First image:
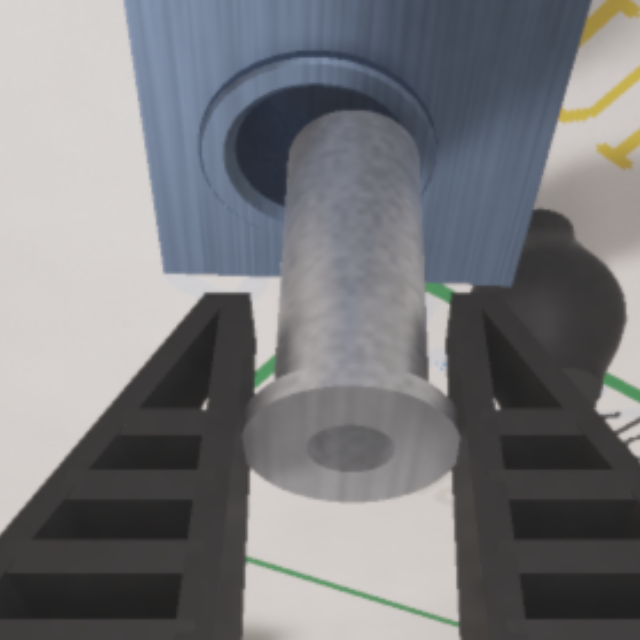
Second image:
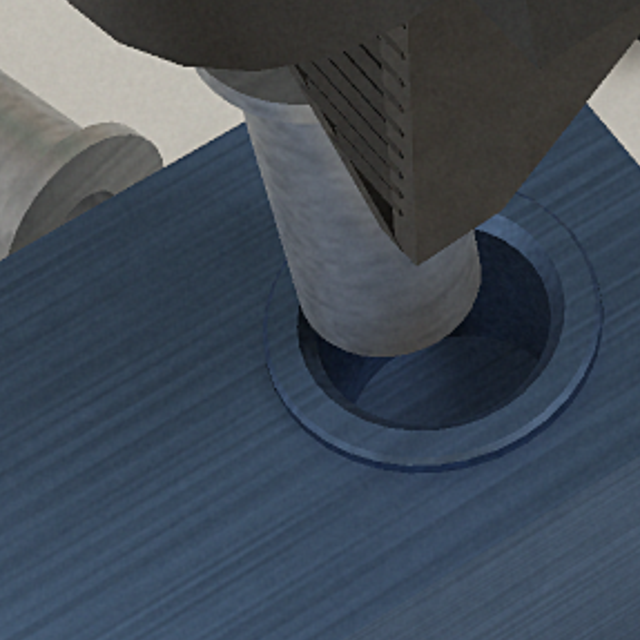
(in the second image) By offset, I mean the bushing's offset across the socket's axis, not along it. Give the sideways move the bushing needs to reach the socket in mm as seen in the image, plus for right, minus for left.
+2 mm

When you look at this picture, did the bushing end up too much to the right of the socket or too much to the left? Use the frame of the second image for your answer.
left

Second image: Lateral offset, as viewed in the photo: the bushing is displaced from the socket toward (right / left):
Left

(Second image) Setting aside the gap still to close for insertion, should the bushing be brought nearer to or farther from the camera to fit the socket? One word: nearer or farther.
nearer
